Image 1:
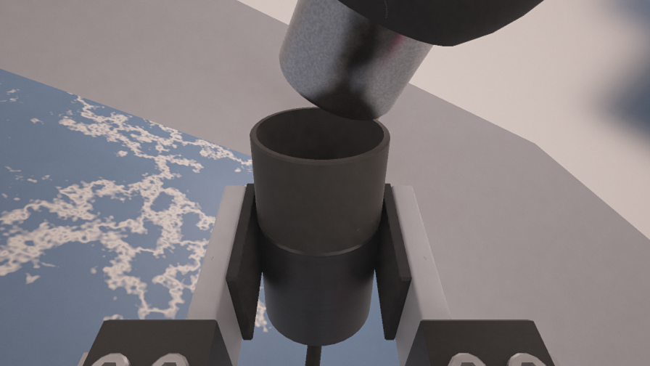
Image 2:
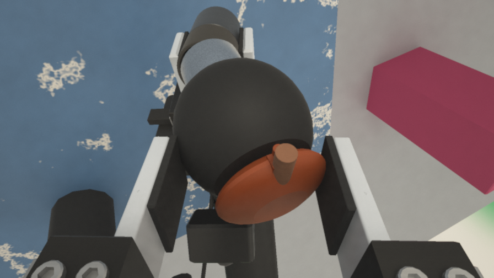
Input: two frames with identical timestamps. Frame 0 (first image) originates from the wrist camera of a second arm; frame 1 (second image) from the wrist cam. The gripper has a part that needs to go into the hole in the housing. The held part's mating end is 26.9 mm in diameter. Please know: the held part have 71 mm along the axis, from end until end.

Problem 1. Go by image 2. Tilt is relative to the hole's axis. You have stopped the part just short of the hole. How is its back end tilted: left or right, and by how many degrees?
Right, 26°

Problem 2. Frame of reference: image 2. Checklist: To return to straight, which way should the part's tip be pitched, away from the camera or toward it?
The tip should be pitched 5° away from the camera.

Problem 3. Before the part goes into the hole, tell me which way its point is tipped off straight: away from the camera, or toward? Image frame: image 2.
Toward

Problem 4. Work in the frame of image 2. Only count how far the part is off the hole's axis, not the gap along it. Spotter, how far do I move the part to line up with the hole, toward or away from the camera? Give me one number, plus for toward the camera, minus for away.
-8 mm

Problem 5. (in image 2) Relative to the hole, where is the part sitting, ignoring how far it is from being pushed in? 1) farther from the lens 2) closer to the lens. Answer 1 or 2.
2

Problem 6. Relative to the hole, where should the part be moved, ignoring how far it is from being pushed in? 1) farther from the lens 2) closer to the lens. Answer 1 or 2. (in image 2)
1
